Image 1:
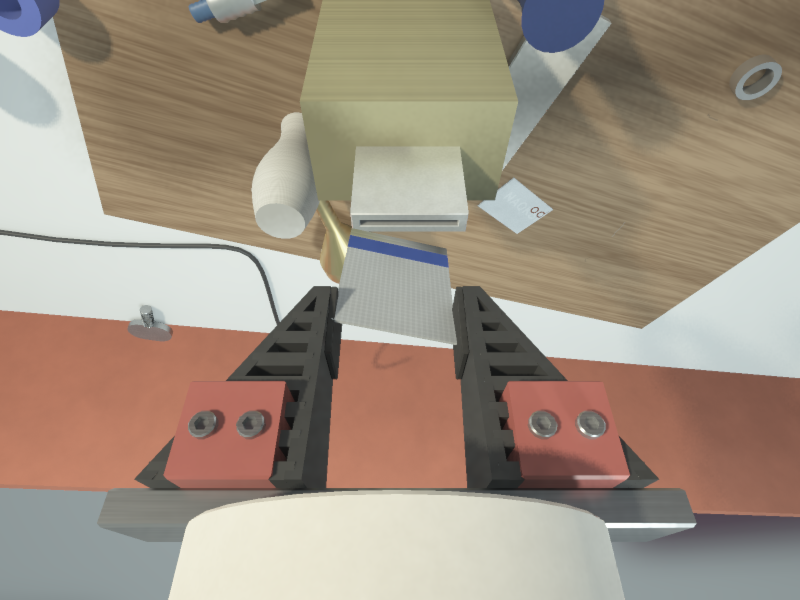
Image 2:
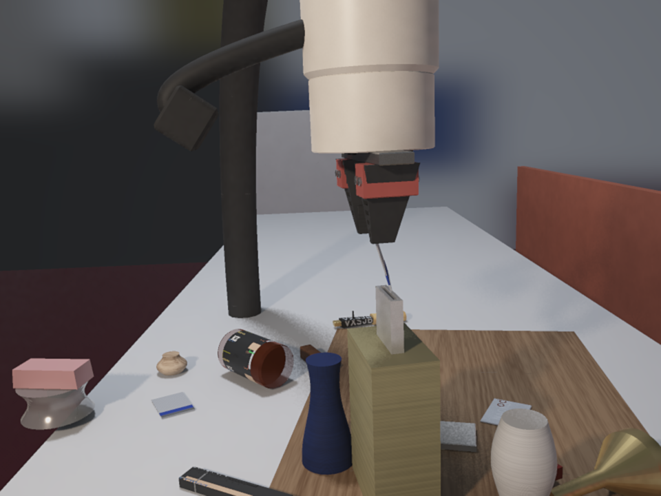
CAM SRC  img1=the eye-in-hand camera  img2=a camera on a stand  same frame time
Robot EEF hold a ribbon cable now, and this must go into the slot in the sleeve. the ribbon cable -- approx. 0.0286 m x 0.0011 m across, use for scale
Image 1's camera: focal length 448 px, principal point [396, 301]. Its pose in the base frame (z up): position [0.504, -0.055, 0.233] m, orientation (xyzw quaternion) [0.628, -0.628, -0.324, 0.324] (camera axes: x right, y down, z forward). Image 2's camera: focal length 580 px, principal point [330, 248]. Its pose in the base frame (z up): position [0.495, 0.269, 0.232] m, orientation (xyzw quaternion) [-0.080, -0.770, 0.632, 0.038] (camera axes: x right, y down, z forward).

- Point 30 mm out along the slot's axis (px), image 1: [411, 304]
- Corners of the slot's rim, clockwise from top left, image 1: [359, 220], [458, 220], [457, 225], [360, 225]
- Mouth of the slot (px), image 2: [388, 292]
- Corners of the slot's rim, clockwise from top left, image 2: [380, 286], [384, 286], [397, 299], [393, 299]

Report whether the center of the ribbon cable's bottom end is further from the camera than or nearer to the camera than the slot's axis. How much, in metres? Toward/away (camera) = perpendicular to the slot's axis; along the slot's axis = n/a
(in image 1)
0.000 m
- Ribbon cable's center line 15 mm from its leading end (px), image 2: [382, 260]

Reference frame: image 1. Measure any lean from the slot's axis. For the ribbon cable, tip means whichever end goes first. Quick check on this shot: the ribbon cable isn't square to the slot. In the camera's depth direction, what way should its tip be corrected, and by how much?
Toward the camera, 17°
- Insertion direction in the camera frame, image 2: [0.04, 0.98, 0.20]
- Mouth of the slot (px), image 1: [409, 223]

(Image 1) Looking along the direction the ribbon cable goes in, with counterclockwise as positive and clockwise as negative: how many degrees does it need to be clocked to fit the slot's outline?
13°

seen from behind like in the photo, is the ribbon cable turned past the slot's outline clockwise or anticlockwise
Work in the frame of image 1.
clockwise
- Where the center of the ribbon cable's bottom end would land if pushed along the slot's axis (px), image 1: [399, 223]
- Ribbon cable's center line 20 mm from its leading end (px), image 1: [397, 279]

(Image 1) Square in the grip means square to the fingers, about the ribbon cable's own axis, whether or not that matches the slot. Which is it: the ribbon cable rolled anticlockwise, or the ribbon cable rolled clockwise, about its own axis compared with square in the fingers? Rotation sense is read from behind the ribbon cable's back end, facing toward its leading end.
Clockwise
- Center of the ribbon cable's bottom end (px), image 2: [389, 282]
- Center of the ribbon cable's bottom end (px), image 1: [399, 240]
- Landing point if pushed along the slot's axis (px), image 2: [390, 293]
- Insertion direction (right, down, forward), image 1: [0.00, -0.81, 0.58]
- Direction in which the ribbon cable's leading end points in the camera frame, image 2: [0.32, 0.91, 0.26]

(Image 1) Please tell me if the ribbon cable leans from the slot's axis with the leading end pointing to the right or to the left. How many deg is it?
1° right
